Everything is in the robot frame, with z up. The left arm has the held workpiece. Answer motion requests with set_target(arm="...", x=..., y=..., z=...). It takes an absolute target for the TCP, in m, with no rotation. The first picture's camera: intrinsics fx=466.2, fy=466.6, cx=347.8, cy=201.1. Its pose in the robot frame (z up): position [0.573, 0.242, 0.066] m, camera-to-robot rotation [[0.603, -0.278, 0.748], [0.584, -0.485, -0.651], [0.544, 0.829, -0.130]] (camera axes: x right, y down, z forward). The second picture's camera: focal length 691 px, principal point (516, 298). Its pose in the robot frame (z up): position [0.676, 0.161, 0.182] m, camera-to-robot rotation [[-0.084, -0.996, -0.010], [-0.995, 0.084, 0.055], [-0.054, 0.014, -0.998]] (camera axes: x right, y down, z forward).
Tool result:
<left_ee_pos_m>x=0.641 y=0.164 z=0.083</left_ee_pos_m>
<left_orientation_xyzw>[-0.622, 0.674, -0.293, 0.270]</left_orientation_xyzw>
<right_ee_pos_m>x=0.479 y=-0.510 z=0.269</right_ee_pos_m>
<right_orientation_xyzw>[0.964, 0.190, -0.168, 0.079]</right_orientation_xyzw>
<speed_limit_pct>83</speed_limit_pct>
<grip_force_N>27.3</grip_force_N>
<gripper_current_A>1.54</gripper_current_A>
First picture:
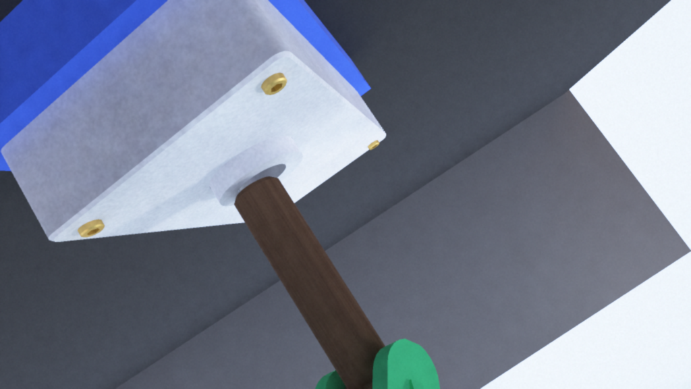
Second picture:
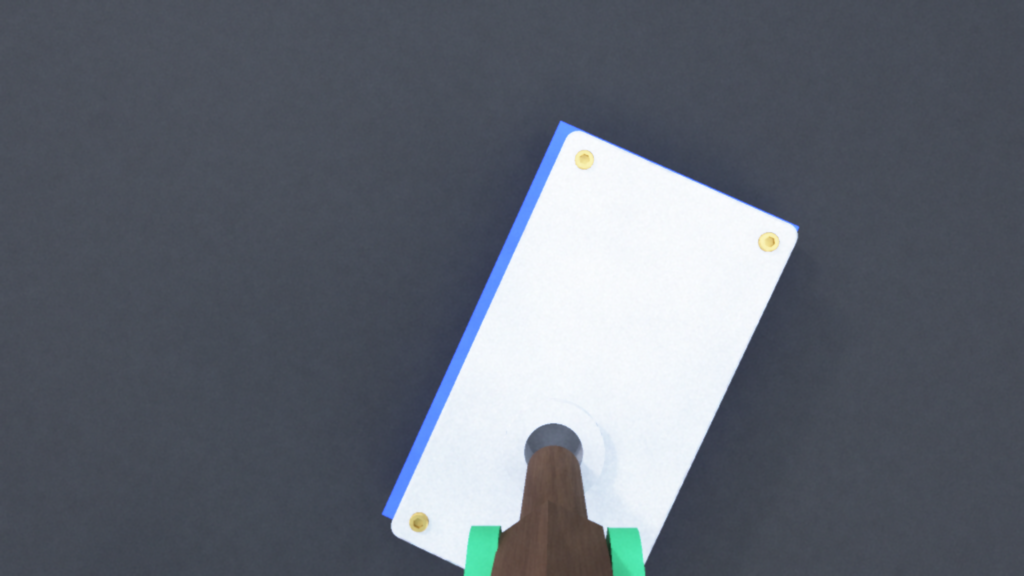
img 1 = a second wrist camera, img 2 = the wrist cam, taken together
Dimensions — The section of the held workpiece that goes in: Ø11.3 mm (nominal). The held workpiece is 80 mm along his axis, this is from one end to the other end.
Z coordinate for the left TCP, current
0.083
